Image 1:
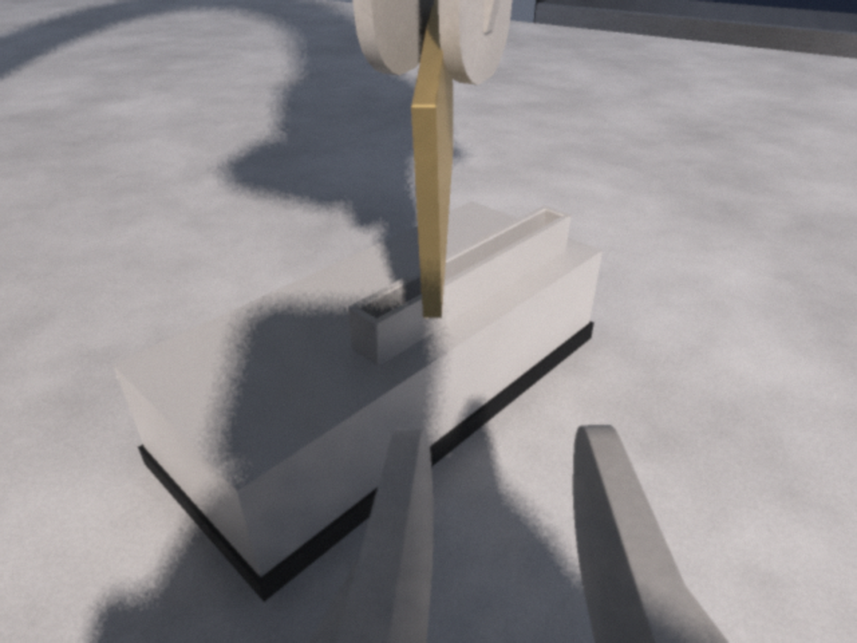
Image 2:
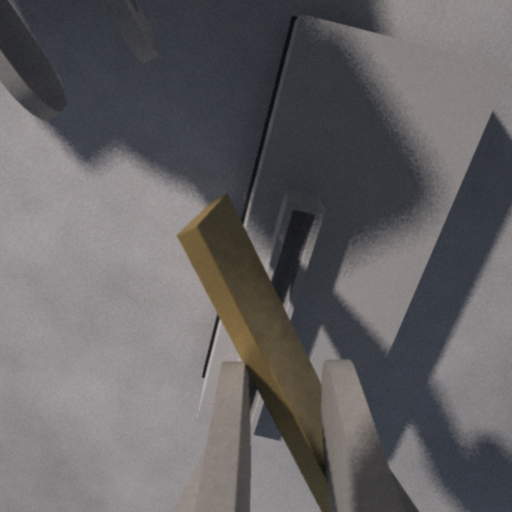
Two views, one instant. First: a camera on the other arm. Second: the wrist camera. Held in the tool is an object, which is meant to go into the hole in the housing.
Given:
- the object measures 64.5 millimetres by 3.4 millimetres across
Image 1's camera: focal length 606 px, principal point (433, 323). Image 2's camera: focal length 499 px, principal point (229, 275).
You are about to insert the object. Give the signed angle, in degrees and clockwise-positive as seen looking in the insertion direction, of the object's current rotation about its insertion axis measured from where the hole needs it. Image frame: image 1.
-40°
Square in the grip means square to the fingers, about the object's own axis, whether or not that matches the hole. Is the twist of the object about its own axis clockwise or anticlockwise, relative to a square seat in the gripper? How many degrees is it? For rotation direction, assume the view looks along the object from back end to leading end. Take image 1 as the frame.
24° anticlockwise
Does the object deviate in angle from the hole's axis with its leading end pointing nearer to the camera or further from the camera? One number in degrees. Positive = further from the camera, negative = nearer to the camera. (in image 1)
8
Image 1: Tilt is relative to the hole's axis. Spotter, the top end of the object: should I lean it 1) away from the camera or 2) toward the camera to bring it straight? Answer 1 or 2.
1
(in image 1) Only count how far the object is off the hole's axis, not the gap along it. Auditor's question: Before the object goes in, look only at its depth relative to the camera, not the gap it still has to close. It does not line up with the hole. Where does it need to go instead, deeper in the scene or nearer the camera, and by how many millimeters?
Deeper in the scene, 7 mm
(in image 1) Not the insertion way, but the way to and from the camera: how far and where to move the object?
7 mm farther from the camera
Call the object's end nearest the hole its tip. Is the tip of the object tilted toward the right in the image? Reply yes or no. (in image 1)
yes
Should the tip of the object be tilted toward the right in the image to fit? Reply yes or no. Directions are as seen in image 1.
no
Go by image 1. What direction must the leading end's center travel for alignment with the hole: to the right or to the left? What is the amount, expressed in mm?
8 mm right
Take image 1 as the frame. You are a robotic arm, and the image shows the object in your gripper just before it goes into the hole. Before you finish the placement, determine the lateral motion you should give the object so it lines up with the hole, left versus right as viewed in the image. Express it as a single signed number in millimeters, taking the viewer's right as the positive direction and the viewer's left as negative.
+8 mm
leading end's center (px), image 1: (440, 217)
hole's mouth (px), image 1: (473, 255)
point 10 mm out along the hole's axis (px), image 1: (475, 216)
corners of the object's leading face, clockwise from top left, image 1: (440, 147), (453, 147), (442, 318), (422, 318)
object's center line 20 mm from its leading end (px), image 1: (438, 129)
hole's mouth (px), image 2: (267, 334)
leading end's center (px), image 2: (284, 325)
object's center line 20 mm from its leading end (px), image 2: (284, 365)
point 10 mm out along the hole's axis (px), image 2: (267, 355)
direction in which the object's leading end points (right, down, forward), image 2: [0.11, -0.28, 0.96]
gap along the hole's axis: 13 mm
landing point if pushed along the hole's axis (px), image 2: (283, 300)
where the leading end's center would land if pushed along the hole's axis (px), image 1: (440, 268)
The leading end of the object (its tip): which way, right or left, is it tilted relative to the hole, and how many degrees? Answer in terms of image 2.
Right, 2°
